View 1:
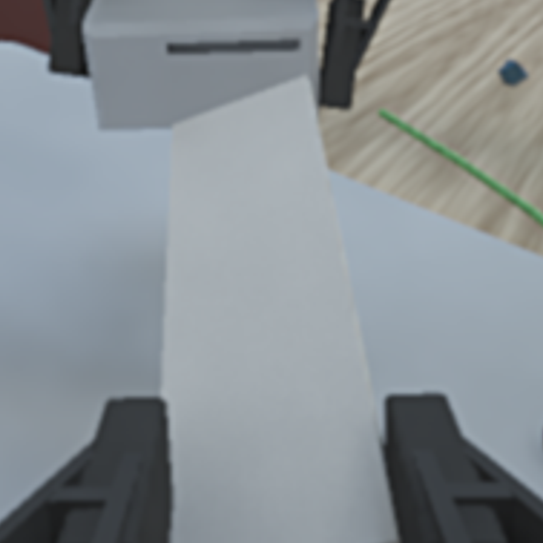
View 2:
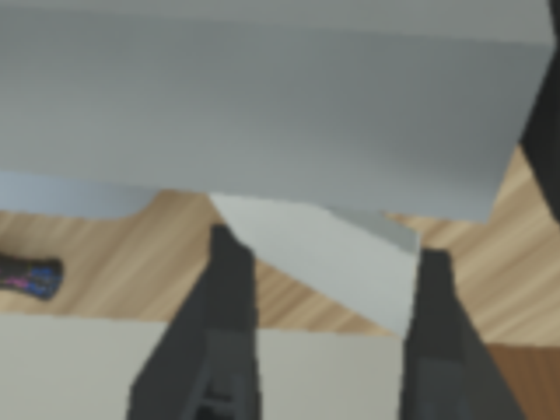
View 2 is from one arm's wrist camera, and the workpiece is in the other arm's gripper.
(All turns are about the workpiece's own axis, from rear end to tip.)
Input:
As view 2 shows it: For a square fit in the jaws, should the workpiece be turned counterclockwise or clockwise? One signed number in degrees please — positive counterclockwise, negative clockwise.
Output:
+20

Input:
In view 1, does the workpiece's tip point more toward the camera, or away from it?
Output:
away
